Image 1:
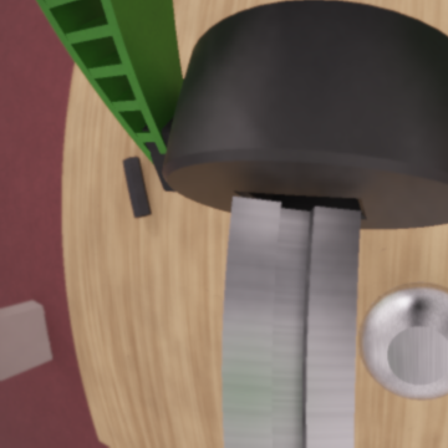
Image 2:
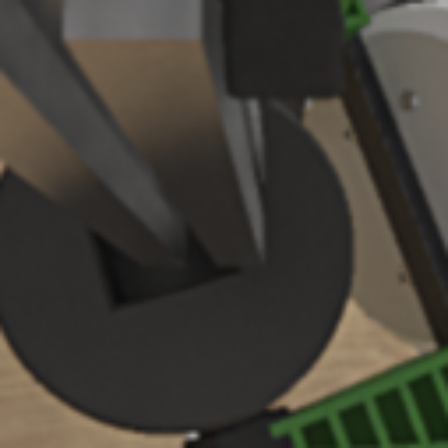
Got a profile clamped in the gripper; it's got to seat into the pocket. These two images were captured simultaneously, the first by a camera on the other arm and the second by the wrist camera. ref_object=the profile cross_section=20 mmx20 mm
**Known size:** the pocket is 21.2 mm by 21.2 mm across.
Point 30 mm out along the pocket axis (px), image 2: [132, 200]
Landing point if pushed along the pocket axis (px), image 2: [204, 209]
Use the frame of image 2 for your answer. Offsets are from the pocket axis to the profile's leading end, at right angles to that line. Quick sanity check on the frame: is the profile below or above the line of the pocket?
Above
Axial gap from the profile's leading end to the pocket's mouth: 3 mm
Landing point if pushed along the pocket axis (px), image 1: [294, 198]
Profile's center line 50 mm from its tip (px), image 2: [170, 145]
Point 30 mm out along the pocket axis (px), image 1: [298, 357]
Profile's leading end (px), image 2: [203, 206]
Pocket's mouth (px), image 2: [156, 228]
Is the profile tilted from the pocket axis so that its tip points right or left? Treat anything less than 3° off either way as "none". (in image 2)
none
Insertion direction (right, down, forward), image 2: [0.01, 0.37, 0.93]
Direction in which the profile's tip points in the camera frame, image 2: [0.02, 0.37, 0.93]
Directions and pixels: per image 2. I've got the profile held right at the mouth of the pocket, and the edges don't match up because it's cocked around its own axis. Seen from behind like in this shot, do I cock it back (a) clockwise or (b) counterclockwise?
b
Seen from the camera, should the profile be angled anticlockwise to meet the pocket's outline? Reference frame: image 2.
Yes
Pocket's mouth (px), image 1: [306, 207]
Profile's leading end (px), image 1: [292, 213]
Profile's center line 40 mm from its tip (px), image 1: [284, 431]
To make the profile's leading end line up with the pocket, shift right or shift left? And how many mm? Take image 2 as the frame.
Left, 8 mm
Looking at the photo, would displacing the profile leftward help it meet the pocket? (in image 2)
Yes
